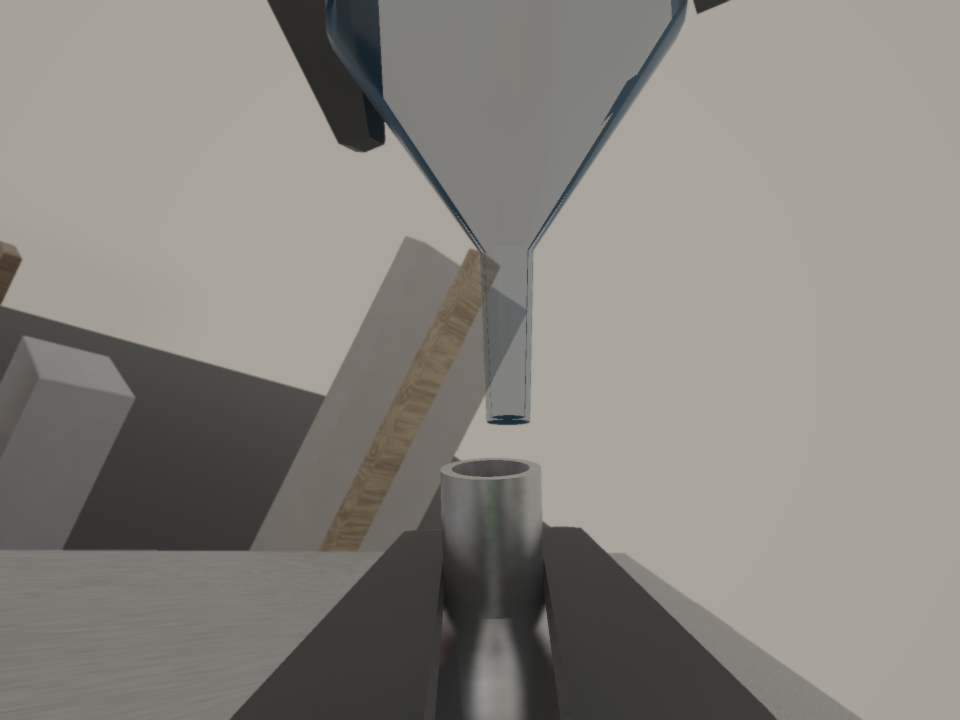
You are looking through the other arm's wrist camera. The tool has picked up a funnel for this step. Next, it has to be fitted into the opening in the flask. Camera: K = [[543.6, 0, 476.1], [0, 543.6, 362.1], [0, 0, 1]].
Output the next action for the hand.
Move the funnel 3.1 mm left and 2.1 mm to the near side. Then push it straight in.
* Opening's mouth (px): [490, 467]
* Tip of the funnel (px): [508, 422]
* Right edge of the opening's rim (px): [529, 467]
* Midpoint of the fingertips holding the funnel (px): [510, 84]
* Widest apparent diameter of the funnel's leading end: 43 px
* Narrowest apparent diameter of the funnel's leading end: 6 px
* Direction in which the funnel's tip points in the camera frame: [0.02, 1.00, 0.03]
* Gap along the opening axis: 7.0 mm
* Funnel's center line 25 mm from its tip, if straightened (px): [504, 268]
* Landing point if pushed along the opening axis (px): [509, 464]
